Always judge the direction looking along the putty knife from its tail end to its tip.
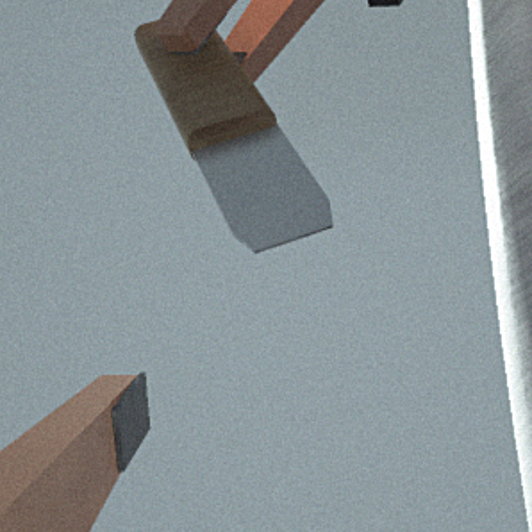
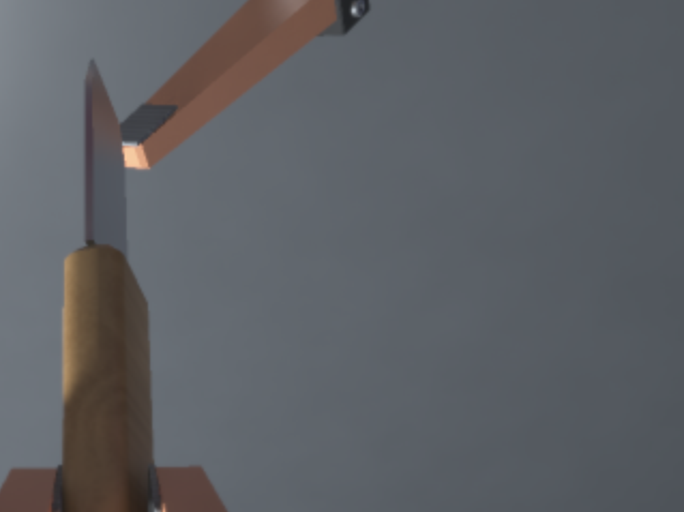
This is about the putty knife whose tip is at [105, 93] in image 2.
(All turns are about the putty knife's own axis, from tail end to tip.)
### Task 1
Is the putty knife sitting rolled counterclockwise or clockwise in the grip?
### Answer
counterclockwise
